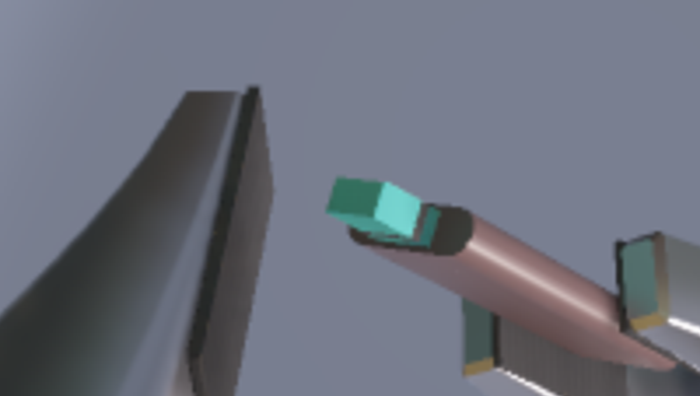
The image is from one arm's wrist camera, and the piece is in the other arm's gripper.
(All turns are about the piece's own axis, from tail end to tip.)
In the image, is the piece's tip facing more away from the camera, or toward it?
Toward

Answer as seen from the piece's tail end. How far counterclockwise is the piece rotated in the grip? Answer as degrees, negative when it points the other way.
+21.5

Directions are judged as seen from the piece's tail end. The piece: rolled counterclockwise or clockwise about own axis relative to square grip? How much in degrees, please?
Counterclockwise, 21.5°
